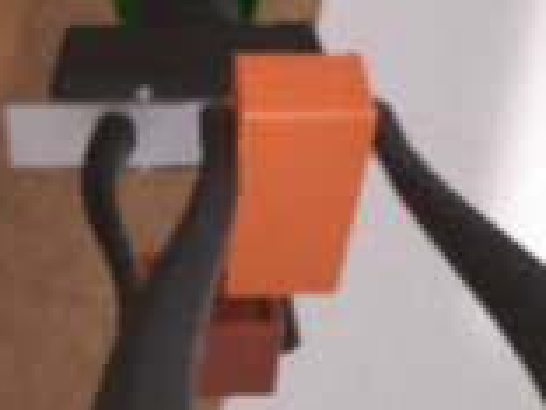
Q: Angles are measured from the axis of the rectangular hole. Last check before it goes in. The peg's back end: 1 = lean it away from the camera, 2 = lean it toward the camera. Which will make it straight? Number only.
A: 1
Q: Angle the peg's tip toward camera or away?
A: toward
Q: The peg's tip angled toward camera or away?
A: away
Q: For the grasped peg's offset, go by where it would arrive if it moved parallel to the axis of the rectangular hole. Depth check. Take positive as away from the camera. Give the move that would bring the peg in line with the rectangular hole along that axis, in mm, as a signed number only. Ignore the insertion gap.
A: +2.2
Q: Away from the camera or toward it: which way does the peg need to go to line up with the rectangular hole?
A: away
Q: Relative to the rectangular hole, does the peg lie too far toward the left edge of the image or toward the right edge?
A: It lies too far toward the right edge.
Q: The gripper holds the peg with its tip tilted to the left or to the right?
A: The tip is tilted to the left.
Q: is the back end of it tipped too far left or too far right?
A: right
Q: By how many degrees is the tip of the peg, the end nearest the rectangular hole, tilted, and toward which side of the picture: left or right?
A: 1.7° to the left
